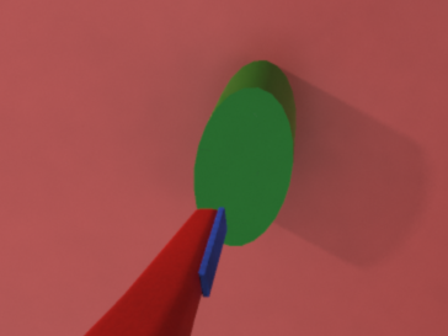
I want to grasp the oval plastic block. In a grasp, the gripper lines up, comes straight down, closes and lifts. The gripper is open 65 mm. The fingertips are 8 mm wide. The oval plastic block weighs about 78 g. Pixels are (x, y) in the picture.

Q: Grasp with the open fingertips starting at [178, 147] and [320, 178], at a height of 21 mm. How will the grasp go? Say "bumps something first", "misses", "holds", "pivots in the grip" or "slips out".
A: holds
